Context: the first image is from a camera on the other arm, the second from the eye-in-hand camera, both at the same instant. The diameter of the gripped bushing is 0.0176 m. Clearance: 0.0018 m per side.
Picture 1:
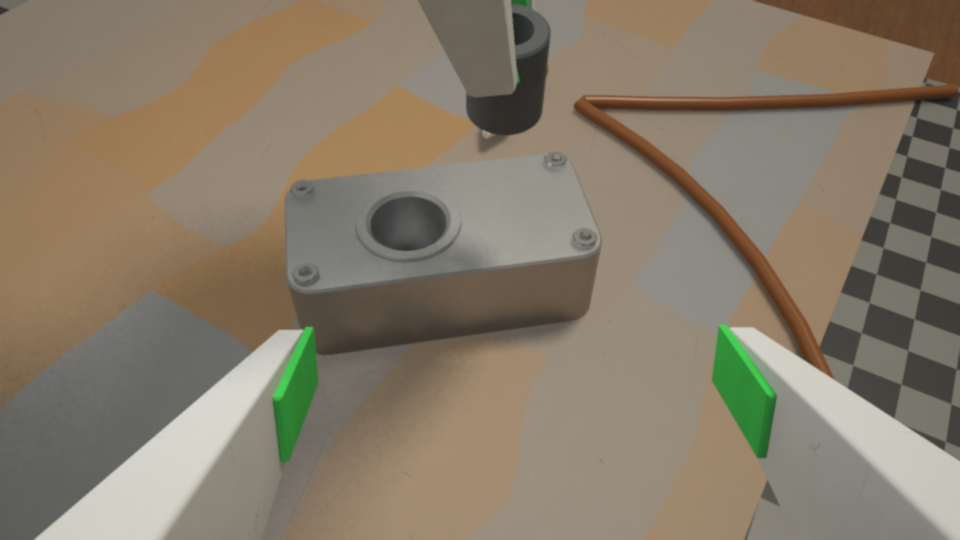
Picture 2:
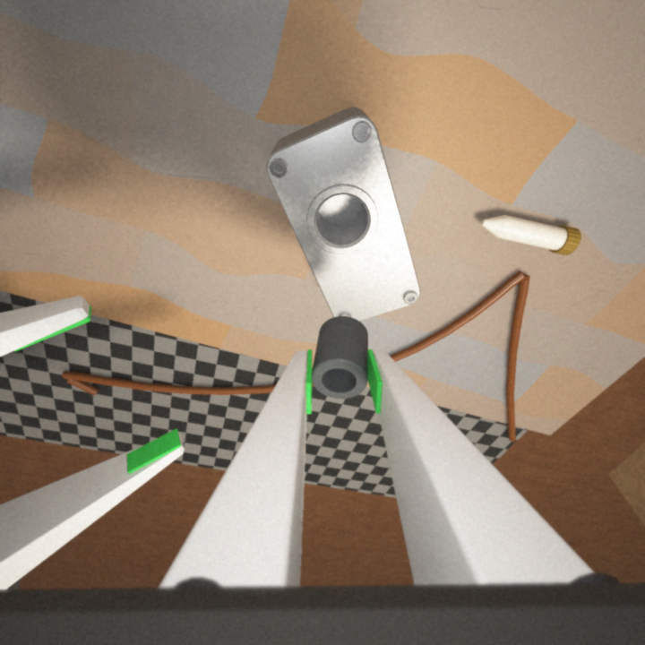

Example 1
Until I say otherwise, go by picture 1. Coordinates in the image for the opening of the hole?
(408, 219)
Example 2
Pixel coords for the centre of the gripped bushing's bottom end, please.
(504, 107)
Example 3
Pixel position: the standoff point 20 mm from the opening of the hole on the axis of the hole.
(403, 164)
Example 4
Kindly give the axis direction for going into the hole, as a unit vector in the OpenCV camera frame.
[-0.01, 0.66, 0.75]
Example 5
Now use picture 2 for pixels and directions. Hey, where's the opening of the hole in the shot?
(342, 221)
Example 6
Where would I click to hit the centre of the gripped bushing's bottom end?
(343, 335)
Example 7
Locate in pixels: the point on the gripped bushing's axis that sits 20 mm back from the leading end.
(339, 376)
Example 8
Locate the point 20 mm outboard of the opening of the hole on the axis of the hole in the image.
(345, 241)
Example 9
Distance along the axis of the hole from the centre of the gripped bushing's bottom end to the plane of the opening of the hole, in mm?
42.8 mm
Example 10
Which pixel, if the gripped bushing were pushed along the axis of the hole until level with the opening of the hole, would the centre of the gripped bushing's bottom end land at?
(338, 277)
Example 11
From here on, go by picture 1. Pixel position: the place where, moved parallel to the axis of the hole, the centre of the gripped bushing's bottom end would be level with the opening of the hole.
(498, 236)
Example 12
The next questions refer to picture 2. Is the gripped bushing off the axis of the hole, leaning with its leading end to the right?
Yes
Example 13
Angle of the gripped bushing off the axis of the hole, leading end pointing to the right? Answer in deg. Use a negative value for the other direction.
7
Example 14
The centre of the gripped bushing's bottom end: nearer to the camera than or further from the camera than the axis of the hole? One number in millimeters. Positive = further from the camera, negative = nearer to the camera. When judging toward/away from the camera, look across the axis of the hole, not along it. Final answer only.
25.3
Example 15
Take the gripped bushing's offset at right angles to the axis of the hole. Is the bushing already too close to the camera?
No
